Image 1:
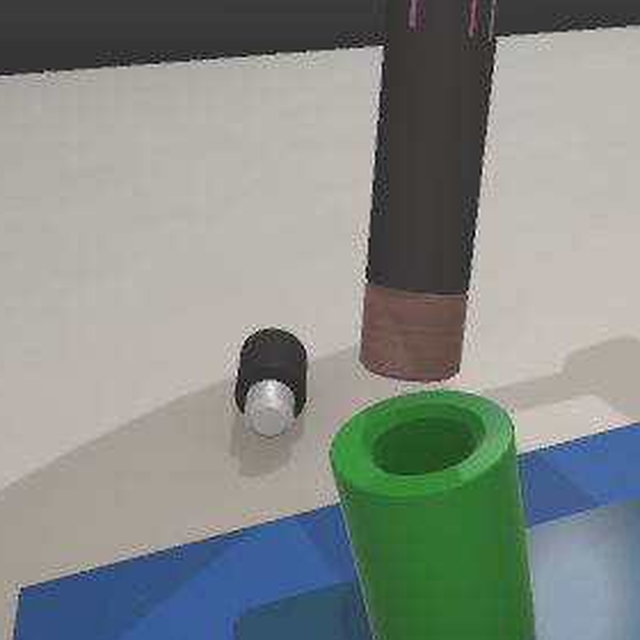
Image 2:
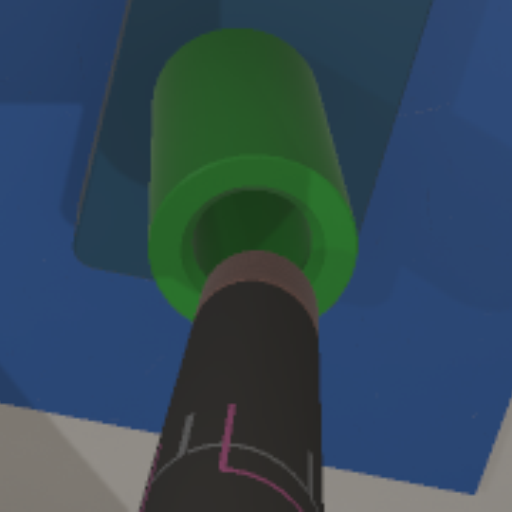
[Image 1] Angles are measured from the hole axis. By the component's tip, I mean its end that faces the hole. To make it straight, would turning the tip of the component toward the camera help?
No
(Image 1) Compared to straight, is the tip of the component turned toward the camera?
Yes
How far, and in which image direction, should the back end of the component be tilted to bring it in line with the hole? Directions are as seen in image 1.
15° to the left
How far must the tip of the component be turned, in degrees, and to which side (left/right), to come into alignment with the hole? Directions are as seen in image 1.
15 degrees, right
